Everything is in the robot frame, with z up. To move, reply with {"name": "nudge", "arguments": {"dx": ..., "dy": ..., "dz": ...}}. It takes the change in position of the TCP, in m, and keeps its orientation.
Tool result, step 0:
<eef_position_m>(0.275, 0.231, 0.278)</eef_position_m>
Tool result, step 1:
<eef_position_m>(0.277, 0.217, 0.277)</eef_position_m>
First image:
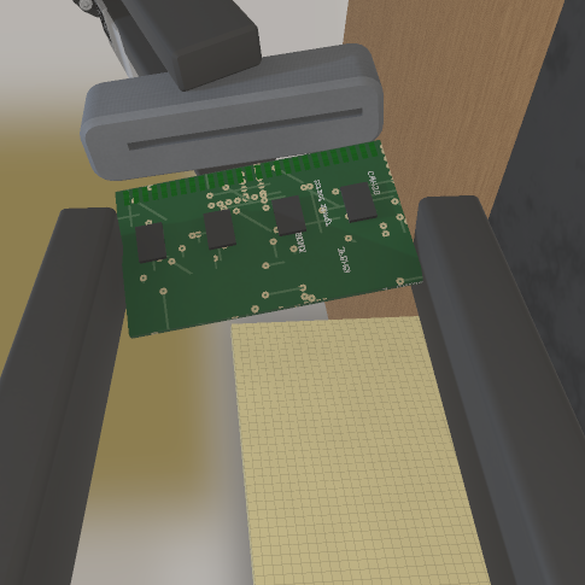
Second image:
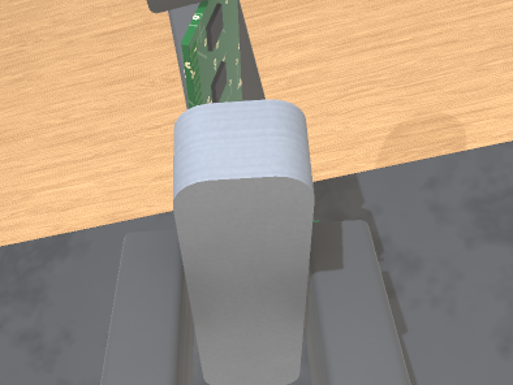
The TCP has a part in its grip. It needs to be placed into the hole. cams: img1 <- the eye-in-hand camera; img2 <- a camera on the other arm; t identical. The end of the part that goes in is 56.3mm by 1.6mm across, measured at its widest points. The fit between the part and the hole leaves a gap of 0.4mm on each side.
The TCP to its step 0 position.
{"name": "nudge", "arguments": {"dx": -0.002, "dy": 0.014, "dz": 0.001}}
